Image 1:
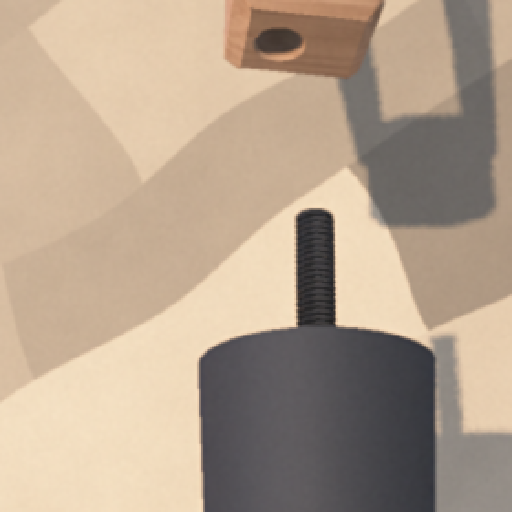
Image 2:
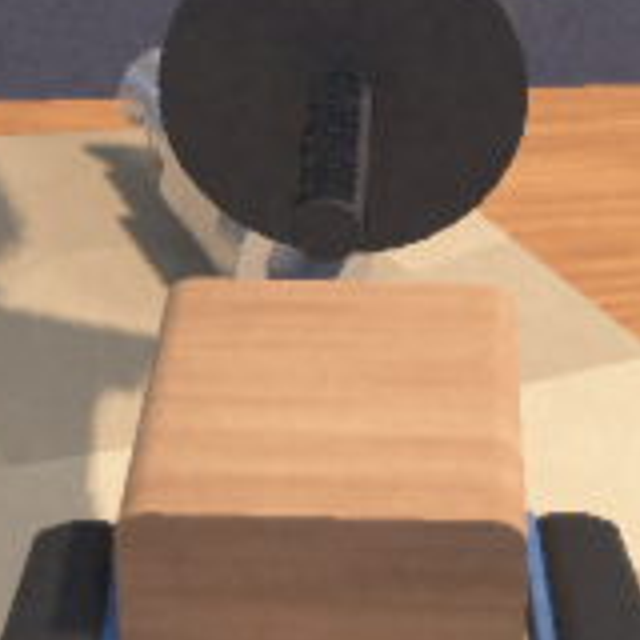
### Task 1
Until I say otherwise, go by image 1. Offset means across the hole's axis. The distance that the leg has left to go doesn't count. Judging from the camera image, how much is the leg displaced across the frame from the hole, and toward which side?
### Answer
4.9 mm toward the right
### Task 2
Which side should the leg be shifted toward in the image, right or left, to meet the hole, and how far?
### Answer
Left, 4.9 mm
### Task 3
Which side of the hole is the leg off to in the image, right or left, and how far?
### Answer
Right, 4.9 mm
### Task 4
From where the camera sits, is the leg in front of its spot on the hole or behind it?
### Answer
behind
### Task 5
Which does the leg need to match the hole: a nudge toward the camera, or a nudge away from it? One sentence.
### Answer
It needs a nudge toward the camera.
